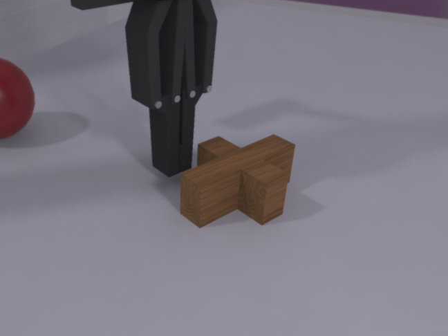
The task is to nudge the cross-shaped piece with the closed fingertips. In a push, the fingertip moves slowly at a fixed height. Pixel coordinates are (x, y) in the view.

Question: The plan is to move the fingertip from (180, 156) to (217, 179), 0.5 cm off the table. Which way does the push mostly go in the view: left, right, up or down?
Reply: right

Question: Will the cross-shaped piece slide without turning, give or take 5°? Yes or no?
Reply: Yes
